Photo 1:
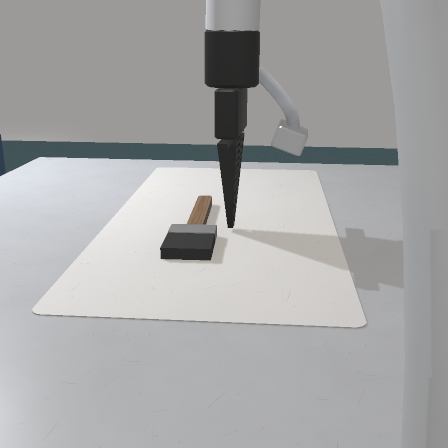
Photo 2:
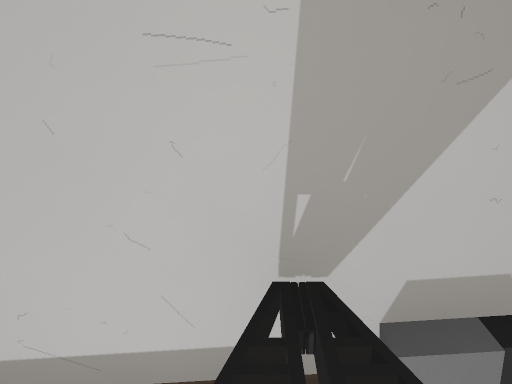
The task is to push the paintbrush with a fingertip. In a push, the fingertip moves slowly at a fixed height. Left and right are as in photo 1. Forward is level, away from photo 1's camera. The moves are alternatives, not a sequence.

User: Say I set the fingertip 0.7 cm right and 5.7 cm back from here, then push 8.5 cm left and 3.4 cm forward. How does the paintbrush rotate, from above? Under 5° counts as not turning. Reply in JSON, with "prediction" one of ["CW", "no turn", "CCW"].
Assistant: {"prediction": "CW"}

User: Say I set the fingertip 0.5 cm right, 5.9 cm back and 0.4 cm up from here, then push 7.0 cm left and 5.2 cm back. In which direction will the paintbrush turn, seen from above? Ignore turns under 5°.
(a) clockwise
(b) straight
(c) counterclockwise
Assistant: a

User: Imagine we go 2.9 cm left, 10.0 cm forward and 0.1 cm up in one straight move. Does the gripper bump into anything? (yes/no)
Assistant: yes

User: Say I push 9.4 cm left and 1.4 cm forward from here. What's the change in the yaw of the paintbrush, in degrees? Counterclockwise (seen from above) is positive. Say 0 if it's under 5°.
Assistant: 42

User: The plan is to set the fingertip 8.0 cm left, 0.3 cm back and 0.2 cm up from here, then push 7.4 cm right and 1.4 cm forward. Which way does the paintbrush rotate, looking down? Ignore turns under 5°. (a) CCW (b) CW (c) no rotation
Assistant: b

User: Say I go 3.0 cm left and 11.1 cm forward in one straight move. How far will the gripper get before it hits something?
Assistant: About 8.1 cm

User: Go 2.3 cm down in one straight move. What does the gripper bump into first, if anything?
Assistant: The table

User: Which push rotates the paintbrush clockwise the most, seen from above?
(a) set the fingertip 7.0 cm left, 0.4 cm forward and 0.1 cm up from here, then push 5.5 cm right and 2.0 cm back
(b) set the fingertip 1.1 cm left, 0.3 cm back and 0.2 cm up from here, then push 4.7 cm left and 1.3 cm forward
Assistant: (a)

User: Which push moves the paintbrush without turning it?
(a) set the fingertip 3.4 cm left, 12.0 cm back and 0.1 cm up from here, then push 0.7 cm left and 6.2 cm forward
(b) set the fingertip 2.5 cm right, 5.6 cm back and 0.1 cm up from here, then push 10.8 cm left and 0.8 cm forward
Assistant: (a)
